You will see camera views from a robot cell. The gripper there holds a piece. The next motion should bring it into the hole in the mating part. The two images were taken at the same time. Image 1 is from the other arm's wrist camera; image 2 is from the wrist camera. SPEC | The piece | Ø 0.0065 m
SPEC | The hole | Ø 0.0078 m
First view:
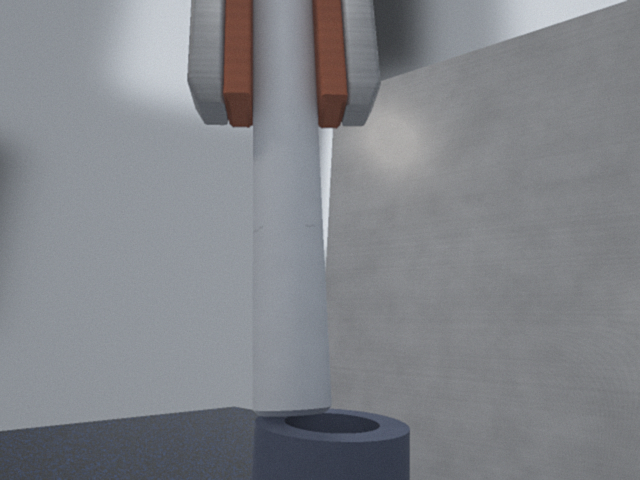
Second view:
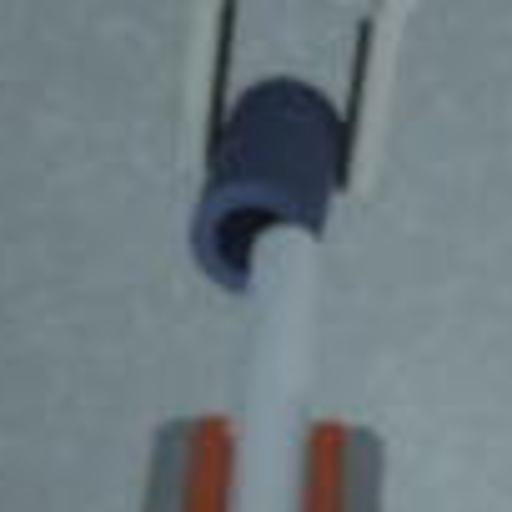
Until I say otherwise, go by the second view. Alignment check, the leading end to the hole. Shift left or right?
Left
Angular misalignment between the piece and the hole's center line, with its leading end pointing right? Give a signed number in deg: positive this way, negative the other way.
-6
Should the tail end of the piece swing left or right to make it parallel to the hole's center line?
Left
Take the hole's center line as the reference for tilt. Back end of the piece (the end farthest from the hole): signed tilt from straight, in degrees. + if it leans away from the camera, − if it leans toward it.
5°
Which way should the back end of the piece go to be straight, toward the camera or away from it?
Toward the camera, by 5°.
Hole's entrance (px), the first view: [332, 422]
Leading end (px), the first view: [292, 413]
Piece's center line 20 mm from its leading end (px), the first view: [287, 188]
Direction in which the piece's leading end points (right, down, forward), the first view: [0.04, 0.95, -0.29]
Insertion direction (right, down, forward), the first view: [-0.04, 0.98, -0.19]
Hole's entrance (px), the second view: [254, 241]
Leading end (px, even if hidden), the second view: [287, 251]
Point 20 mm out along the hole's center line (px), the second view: [219, 363]
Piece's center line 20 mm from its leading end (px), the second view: [275, 396]
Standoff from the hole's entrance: 0.5 mm
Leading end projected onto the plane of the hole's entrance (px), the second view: [288, 248]
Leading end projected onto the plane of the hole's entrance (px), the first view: [292, 420]
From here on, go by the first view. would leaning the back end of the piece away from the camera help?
no
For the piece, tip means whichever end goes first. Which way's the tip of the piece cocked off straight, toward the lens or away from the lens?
Toward
